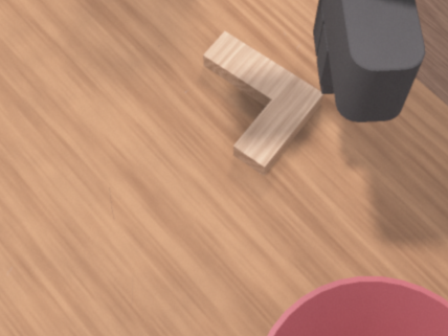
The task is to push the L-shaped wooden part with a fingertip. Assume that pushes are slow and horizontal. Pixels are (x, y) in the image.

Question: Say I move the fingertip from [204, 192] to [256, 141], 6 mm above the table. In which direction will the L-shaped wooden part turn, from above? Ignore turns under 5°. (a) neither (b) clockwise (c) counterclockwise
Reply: c
